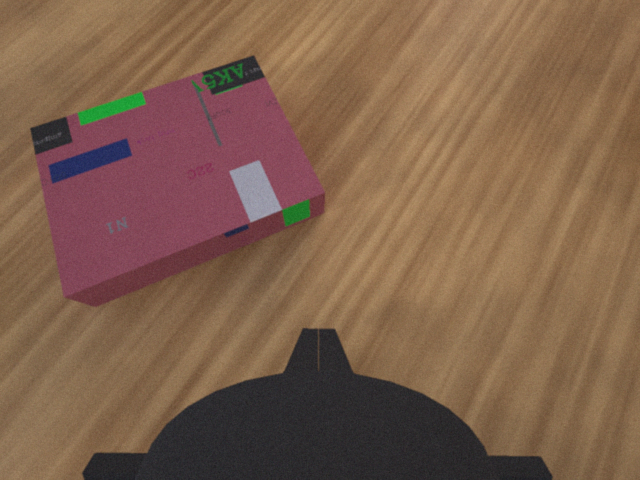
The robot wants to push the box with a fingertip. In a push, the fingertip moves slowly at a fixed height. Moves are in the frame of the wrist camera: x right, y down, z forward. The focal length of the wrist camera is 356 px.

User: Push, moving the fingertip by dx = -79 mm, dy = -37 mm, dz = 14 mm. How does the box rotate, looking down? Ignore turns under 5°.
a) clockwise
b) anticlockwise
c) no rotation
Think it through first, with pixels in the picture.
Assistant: The push goes from (318, 333) to (142, 241).
In the picture, it goes mostly left.
The center of mass is at (180, 171).
The push's line passes below the center of mass.
Pushing left, below the center of mass, turns it clockwise.
Answer: a
